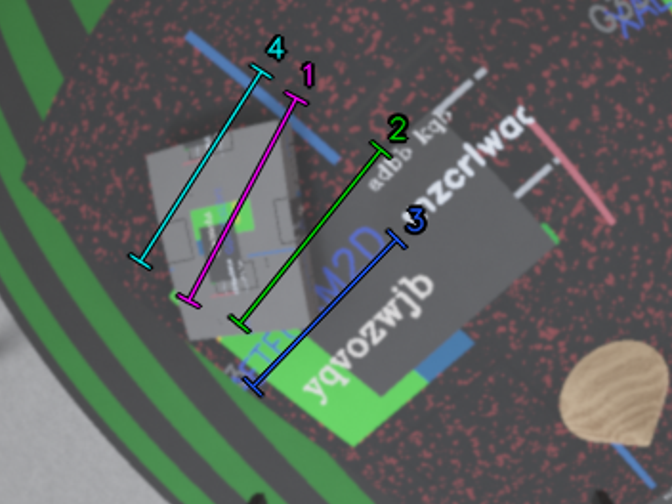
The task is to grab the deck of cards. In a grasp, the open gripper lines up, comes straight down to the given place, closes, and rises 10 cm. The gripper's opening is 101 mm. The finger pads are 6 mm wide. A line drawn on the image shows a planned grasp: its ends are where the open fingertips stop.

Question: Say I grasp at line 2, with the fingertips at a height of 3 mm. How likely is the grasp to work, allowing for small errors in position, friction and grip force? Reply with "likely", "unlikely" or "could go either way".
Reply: unlikely
